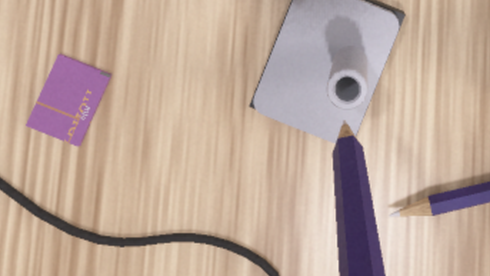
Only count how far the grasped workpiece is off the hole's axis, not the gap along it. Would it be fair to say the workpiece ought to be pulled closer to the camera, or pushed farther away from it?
pushed
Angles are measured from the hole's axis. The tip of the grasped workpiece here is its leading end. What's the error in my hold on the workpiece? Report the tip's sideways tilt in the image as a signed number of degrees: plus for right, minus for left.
-6°
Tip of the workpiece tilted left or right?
Left
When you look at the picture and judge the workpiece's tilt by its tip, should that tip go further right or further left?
The tip should go further right.
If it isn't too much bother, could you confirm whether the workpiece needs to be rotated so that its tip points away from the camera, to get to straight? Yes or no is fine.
Yes
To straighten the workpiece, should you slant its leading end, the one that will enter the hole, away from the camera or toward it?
away
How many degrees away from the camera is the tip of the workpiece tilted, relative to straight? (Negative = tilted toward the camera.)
-2°
